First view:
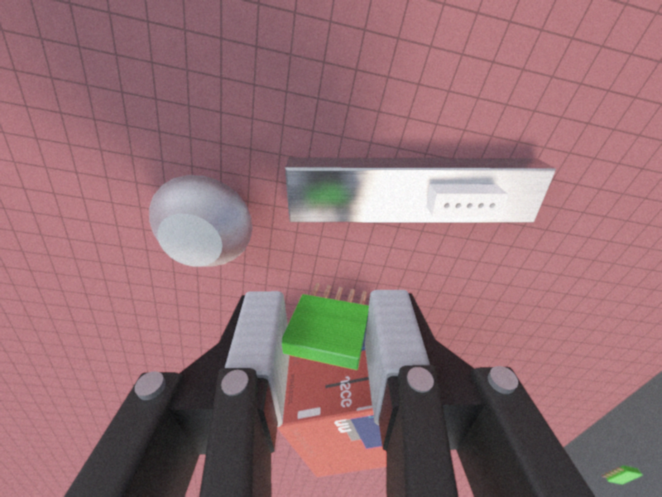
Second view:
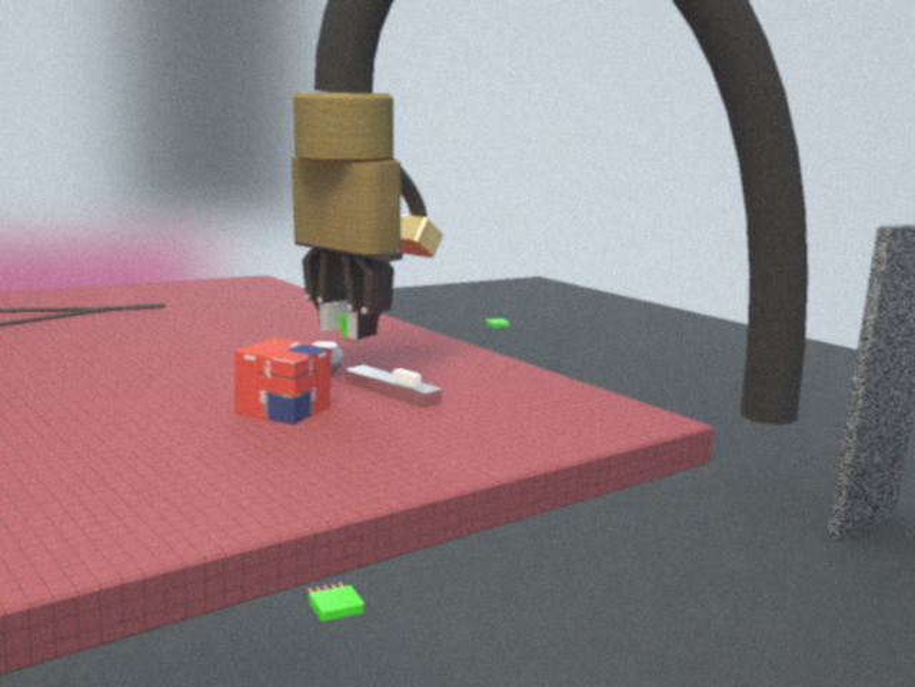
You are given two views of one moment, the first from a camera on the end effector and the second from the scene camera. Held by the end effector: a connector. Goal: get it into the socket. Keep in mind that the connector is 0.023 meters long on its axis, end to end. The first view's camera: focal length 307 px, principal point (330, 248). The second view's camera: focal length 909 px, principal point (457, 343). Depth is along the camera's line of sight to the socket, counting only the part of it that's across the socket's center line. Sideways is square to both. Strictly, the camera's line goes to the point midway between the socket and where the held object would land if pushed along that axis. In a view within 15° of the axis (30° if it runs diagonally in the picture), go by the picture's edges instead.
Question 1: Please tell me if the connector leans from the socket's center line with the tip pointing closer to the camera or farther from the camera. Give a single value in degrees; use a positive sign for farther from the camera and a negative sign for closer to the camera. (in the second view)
-9.5
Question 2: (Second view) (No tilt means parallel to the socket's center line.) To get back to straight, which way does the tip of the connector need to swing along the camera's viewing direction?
Away from the camera
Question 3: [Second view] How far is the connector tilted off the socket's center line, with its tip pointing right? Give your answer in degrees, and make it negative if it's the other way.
12.1
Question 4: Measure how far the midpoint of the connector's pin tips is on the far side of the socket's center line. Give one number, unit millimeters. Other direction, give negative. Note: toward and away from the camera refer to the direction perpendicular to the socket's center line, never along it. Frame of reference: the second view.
15
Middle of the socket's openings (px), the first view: (469, 205)
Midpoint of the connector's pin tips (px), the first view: (340, 288)
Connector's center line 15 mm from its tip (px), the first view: (327, 328)
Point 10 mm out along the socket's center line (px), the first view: (484, 221)
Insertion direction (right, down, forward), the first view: [-0.02, -0.55, 0.83]
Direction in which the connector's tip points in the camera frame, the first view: [0.25, -0.56, 0.79]
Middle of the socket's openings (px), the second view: (407, 372)
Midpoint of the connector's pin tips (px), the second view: (354, 344)
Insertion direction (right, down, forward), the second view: [-0.05, 0.97, 0.23]
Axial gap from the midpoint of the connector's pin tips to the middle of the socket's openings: 17 mm
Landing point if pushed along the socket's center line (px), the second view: (353, 365)
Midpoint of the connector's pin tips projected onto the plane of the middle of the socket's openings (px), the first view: (338, 255)
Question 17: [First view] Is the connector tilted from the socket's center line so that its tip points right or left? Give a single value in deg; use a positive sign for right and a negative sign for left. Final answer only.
14.6
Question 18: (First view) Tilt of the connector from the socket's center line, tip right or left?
Right
